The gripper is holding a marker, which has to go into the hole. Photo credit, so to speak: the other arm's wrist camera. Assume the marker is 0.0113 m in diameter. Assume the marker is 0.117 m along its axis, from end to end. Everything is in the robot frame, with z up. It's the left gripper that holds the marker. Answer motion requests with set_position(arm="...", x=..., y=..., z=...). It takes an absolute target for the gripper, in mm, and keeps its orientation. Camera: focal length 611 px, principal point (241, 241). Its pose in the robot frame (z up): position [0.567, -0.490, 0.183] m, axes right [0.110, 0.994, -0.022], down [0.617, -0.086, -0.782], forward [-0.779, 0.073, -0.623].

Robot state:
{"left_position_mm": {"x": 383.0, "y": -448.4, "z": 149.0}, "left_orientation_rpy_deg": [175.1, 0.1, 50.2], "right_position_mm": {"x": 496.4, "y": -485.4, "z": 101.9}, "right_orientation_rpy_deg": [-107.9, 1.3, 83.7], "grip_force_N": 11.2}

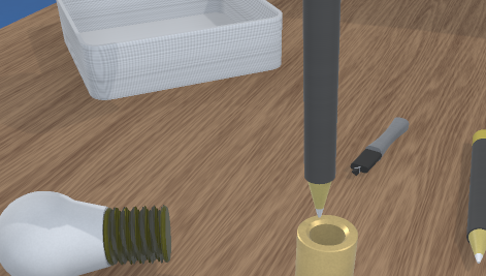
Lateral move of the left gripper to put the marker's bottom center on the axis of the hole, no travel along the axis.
set_position(arm="left", x=387.7, y=-446.0, z=149.0)
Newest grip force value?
11.2 N
